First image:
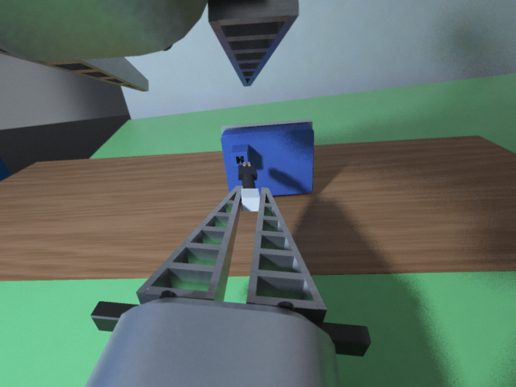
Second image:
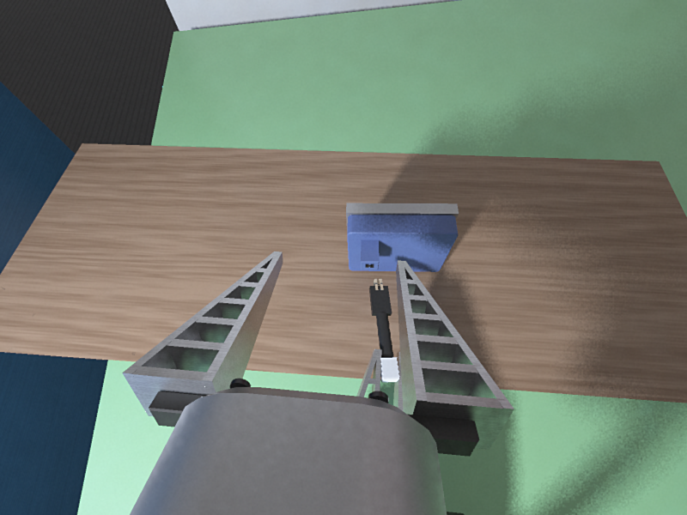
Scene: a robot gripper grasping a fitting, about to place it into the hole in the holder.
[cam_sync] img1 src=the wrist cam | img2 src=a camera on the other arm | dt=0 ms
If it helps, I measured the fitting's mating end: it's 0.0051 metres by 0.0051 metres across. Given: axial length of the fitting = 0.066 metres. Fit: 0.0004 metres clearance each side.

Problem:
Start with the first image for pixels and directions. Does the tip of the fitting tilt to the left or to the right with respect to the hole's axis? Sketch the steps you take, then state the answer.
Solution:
Tip at (246, 165)
50 mm back along its center line: (249, 192)
If it were straight, that would be at (242, 200)
The difference has a component of 5.5 px to the right
At about 1.73 px/mm, that's 5.5 / 1.73 = 3.2 mm
Its back end leans asin(3.2 / 50) = 4° that way, so its tip points to the left
Answer: Left
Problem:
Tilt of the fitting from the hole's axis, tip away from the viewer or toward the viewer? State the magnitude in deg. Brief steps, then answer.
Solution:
If it were straight, the fitting would be seen about 24° from end-on
It's seen about 18° from end-on
Its back end leans 24 - 18 = 6° toward the viewer, so its tip points away from the viewer
Answer: Away, 6°
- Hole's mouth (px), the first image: (240, 159)
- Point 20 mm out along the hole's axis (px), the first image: (238, 170)
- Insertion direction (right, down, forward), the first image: [0.01, -0.50, 0.87]
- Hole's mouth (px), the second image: (369, 265)
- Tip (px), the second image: (377, 280)
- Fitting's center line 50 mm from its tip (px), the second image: (386, 352)
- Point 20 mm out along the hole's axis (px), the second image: (369, 292)
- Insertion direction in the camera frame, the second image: [0.03, -0.89, 0.45]
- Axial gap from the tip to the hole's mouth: 10.9 mm
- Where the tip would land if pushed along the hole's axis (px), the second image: (377, 266)
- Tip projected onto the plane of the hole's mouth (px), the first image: (247, 159)
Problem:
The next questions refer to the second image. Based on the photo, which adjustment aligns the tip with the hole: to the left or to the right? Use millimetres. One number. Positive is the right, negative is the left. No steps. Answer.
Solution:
-5.3
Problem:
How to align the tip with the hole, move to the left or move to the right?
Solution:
Left
